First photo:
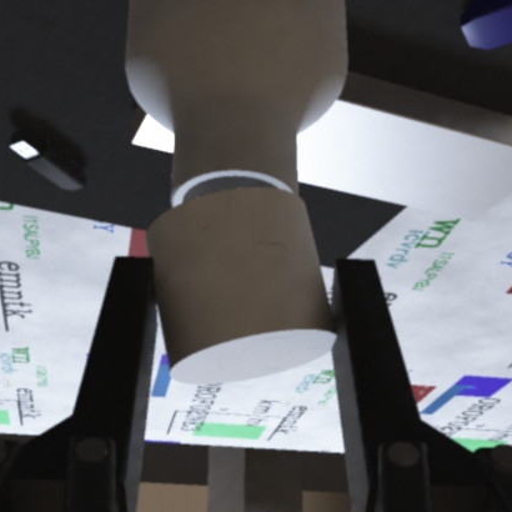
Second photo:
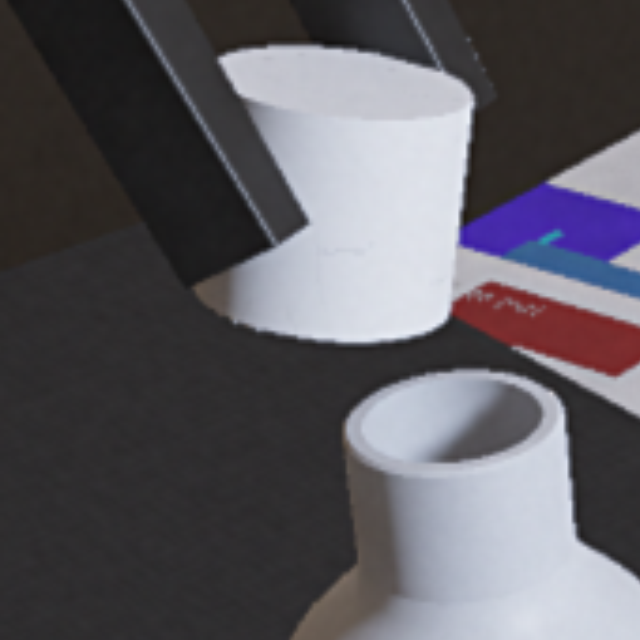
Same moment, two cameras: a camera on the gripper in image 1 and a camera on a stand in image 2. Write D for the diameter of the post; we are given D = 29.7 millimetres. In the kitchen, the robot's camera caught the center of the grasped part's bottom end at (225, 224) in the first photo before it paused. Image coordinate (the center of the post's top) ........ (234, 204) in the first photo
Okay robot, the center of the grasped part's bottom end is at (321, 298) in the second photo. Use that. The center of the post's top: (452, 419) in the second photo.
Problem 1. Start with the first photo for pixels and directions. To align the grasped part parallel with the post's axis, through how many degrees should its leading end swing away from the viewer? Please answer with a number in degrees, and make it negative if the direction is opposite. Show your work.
If it were straight, the grasped part would be seen about 61° from end-on
It's seen about 67° from end-on
Its rear end leans 67 - 61 = 6° away from the viewer, so its leading end points toward the viewer
Final answer: 6
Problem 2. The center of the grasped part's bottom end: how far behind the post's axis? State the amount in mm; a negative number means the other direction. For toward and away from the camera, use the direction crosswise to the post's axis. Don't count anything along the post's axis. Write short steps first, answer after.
The first photo: leading end at (225, 224), post at (234, 204)
The second photo: leading end at (321, 298), post at (452, 419)
Let g be the gap along the axis, d the offset away from the first photo's camera, and s the offset to the right in the first photo
s ≈ -2.0 mm
In the first photo it looks 4.3 mm out along the axis: 0.86 g + 0.51 d = 4.3
In the second photo it looks -15.5 mm across the axis (right is positive): 0.81 d + 0.59 s = -15.5
Solving: g = 15.5 mm, d = -17.7 mm
Final answer: -17.7
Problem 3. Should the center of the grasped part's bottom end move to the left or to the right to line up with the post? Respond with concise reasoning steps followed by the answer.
Leading end at (225, 224), post at (234, 204)
Gap along the axis ≈ 15.4 mm
Pushed straight on, it lands at (226, 161)
Its miss has a component of 9.0 px to the left
Scale that way ≈ 4.49 px/mm
Offset = 9.0 / 4.49 = 2.0 mm
Final answer: right
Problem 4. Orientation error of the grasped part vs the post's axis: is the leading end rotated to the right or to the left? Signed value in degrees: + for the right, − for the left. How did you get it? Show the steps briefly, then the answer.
Leading end at (225, 224)
20 mm back along its center line: (244, 315)
If it were straight, that would be at (223, 313)
The difference has a component of 21.0 px to the right
At about 5.03 px/mm, that's 21.0 / 5.03 = 4.2 mm
Its rear end leans asin(4.2 / 20) = 12° that way, so its leading end points to the left
Final answer: -12
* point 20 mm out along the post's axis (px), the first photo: (233, 281)
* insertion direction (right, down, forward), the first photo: [0.02, -0.91, 0.41]
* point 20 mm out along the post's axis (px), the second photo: (438, 282)
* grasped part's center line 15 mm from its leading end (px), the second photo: (332, 189)
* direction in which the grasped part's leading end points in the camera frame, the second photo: [-0.12, 0.90, 0.43]
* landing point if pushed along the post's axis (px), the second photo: (335, 402)
